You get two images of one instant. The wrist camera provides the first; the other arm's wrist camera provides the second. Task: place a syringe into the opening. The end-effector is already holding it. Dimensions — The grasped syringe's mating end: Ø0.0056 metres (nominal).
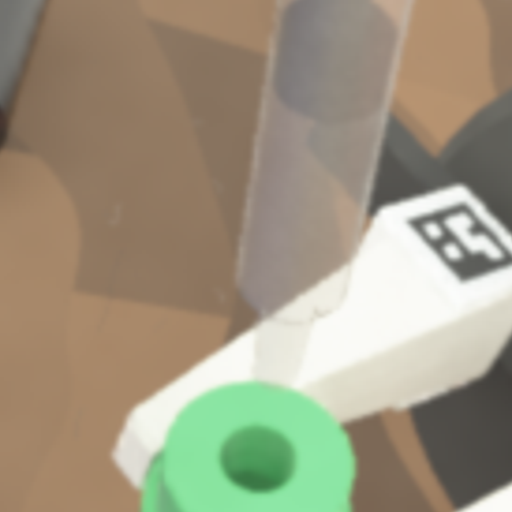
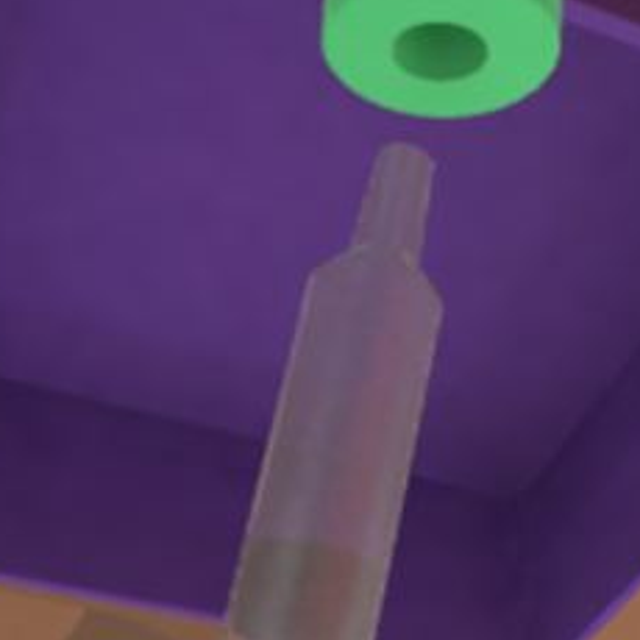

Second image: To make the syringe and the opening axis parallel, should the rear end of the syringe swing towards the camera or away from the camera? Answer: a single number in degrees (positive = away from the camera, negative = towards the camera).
6
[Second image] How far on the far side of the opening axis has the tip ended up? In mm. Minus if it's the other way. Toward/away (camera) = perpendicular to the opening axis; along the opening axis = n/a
-2.0
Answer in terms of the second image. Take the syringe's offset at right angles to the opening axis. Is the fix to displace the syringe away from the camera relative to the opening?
Yes
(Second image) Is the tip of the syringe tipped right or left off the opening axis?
right
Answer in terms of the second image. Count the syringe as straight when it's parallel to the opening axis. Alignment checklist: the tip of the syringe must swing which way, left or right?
left
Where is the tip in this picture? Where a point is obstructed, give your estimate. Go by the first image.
[274, 374]
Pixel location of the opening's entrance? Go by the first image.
[258, 458]
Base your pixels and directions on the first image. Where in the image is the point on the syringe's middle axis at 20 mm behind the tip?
[303, 222]
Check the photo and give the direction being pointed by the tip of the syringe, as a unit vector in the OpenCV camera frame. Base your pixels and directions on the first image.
[-0.13, 0.63, 0.76]
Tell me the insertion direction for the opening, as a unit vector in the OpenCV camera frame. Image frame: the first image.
[-0.12, 0.50, 0.86]
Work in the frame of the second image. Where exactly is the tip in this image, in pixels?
[405, 161]
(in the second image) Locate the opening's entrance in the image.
[439, 52]
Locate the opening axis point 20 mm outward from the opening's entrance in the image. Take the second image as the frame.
[425, 270]
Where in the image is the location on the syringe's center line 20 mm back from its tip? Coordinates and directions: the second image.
[356, 379]
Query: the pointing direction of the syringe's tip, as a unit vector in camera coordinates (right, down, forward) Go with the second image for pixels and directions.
[0.20, -0.93, 0.31]
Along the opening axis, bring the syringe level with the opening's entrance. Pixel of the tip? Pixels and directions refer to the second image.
[414, 36]
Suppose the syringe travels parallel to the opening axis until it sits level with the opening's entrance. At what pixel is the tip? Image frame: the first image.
[261, 434]
